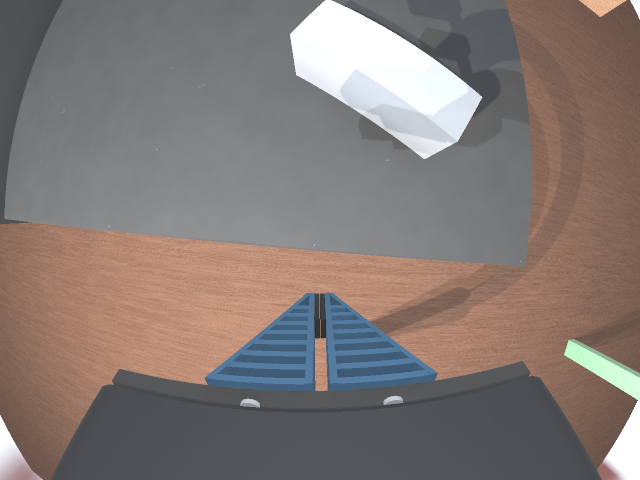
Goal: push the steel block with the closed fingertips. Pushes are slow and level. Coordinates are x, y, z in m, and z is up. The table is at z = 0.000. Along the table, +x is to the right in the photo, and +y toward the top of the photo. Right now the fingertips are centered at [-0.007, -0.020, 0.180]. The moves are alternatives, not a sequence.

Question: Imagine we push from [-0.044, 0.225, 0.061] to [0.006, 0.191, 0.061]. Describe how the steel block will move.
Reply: It slides along with almost no turn.

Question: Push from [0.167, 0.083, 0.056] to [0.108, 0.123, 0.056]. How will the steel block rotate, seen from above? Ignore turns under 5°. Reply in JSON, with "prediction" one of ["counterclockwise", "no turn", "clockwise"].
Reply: {"prediction": "no turn"}

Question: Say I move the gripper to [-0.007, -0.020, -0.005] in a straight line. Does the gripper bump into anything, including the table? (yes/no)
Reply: yes

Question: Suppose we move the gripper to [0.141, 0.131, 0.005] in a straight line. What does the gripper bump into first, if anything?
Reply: The steel block
